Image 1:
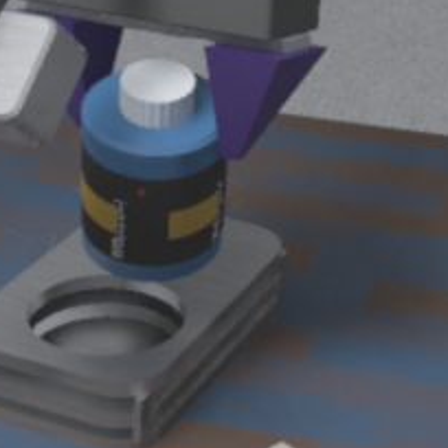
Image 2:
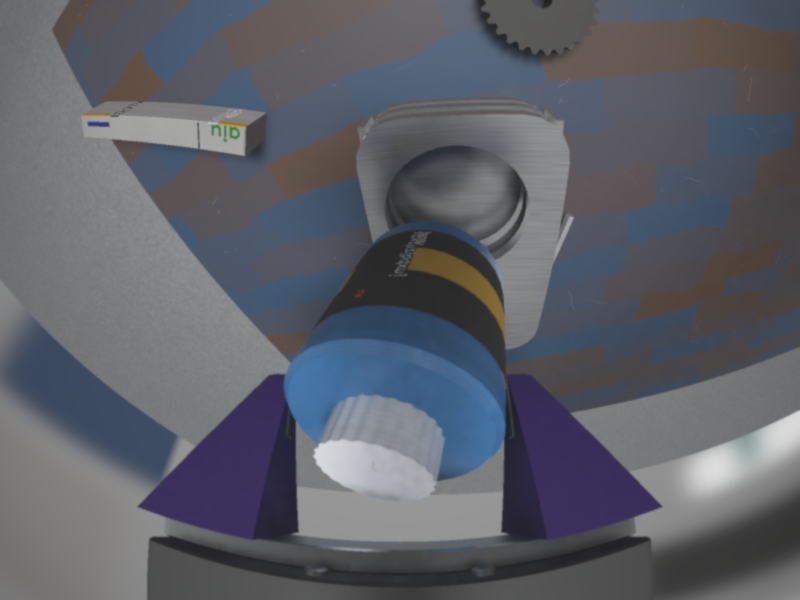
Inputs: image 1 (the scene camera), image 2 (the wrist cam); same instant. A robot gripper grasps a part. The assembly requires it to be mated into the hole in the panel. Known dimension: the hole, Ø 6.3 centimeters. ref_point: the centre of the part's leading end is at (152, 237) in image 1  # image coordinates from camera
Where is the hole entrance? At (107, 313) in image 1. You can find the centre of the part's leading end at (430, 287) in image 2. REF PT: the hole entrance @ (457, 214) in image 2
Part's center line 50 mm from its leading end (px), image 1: (155, 139)
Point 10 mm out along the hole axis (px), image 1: (108, 291)
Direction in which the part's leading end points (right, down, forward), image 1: [-0.12, 0.82, 0.56]
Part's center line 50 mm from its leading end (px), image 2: (401, 383)
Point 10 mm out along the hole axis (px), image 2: (458, 227)
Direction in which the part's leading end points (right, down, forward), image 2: [0.22, -0.55, 0.81]
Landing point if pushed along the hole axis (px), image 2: (432, 240)
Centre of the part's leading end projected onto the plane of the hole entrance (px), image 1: (149, 305)

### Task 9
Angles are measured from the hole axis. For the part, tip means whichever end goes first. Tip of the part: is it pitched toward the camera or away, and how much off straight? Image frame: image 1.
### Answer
Away, 14°

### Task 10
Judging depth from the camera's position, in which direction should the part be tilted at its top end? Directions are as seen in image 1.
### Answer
Away from the camera's position

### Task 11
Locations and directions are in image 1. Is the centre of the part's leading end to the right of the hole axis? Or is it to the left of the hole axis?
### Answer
Right

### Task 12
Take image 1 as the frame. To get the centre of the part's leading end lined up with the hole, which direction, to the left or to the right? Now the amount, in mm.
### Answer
Left, 16.7 mm

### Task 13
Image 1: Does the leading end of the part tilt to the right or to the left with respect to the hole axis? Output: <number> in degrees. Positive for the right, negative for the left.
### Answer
1

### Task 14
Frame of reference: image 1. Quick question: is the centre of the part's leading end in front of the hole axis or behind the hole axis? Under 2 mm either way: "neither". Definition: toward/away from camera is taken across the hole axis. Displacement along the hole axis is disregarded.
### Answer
Behind

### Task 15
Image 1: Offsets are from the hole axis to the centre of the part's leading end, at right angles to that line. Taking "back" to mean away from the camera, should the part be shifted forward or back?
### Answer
forward

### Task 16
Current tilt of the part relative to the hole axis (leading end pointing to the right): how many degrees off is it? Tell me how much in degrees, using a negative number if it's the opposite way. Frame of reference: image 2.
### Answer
6

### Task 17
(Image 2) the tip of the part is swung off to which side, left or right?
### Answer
right

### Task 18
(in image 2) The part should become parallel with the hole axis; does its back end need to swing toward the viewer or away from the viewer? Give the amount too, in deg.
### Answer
Away, 12°

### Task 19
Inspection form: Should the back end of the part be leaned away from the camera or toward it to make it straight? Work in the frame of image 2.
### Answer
The back end should be leaned 12° away from the camera.
